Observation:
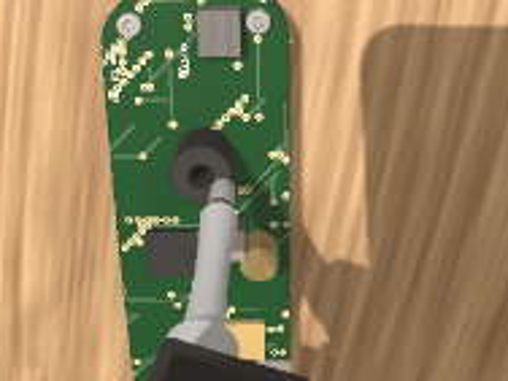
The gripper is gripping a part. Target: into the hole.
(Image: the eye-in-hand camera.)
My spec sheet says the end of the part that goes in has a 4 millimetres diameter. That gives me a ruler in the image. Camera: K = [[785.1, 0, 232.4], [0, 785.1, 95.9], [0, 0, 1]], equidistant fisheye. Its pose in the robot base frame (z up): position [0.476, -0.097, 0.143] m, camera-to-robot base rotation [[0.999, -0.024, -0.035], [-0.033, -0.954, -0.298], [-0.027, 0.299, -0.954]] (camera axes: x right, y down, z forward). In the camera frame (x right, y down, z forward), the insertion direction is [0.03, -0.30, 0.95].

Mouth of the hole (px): [201, 177]
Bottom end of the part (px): [223, 188]
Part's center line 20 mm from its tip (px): [213, 257]
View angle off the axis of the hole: 23.6°
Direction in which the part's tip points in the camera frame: [0.05, -0.38, 0.92]
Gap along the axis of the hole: 5 mm
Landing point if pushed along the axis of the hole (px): [224, 176]
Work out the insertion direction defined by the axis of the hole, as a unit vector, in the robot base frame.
[0.00, 0.00, -1.00]
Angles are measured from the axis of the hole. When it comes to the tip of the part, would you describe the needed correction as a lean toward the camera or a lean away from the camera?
Away
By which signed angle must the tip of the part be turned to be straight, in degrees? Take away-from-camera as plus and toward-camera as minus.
+5.2°
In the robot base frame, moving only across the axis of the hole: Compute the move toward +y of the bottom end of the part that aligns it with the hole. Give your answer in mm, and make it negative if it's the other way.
0
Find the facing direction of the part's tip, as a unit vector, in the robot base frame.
[0.03, 0.09, -1.00]
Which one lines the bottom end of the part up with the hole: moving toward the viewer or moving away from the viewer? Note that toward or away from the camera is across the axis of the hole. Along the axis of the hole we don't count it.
Away
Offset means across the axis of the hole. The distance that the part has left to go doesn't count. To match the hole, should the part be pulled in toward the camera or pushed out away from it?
Pushed out
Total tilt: 5.3°
